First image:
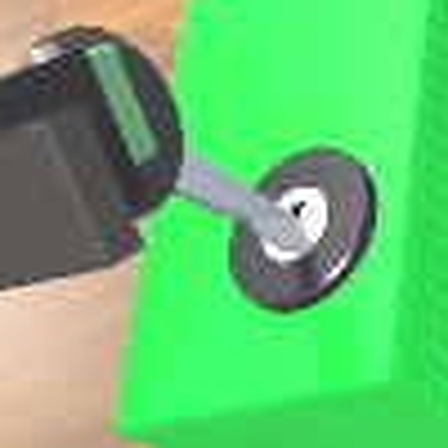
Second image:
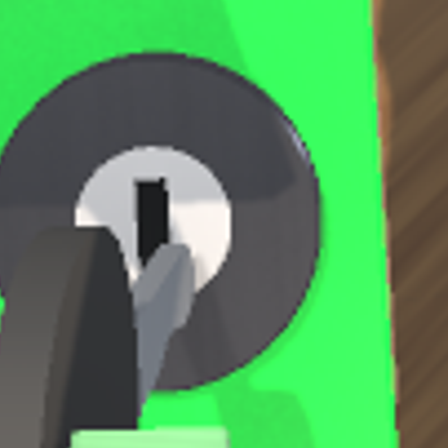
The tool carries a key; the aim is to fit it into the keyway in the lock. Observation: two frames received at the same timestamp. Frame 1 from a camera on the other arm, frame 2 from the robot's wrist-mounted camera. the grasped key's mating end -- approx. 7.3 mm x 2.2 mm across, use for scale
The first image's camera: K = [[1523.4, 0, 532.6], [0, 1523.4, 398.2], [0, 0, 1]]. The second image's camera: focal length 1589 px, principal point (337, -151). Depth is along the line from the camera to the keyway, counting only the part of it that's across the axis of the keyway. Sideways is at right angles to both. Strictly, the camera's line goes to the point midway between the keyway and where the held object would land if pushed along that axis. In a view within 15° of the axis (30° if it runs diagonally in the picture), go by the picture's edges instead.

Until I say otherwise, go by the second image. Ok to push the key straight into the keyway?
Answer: No. Swing the key's rear end 5 degrees right, pivoting on its tip. Turn it 2 degrees counterclockwise, as seen from its rear end. Move the key 2.4 mm left and 4.3 mm up in the image. Then push it straight in.
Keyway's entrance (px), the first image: (294, 224)
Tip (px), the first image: (301, 245)
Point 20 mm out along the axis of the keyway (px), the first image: (212, 165)
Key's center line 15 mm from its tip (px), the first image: (234, 204)
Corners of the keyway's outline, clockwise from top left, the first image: (291, 204), (304, 200), (298, 244), (285, 247)
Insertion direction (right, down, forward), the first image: [0.50, 0.35, 0.79]
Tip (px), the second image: (181, 277)
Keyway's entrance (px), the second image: (153, 225)
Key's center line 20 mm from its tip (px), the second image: (136, 352)
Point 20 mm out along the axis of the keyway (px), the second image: (125, 289)
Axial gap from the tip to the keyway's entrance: 0.2 mm
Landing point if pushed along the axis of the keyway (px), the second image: (181, 276)
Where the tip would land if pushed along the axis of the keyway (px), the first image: (302, 245)
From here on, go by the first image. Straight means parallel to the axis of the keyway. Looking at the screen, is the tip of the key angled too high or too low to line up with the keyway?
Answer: Too high
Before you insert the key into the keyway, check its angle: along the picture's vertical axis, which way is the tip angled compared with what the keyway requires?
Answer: Up
